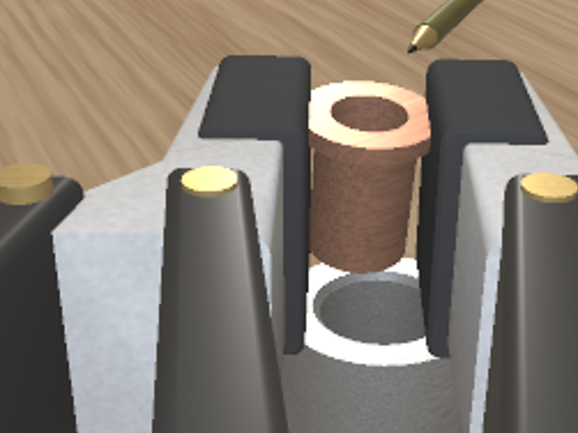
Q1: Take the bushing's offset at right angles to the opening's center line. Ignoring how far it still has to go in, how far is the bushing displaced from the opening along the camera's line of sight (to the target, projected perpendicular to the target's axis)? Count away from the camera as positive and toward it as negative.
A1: -2 mm

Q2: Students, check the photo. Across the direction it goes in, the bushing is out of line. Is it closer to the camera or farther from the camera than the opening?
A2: Closer

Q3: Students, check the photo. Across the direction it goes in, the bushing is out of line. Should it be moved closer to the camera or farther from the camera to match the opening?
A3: Farther

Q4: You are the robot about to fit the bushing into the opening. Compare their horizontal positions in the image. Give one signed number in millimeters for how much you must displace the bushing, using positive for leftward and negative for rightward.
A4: -3 mm

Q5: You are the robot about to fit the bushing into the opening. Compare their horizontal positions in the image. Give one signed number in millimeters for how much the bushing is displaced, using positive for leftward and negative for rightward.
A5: +3 mm

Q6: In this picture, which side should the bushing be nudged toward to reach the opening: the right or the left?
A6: It should be nudged toward the right.

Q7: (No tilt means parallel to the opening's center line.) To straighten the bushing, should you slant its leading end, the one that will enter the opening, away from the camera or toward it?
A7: toward

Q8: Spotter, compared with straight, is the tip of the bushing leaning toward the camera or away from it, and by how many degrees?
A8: Away from the camera, 5°

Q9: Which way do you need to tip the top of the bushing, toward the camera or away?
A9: away

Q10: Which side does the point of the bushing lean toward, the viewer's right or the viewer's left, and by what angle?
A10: The viewer's left, 3°
